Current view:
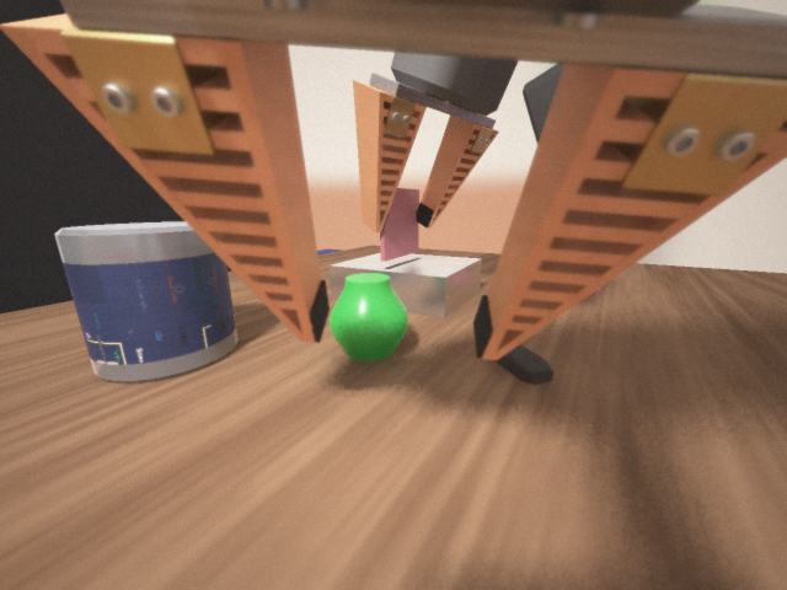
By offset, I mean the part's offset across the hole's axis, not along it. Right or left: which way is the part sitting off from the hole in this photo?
left
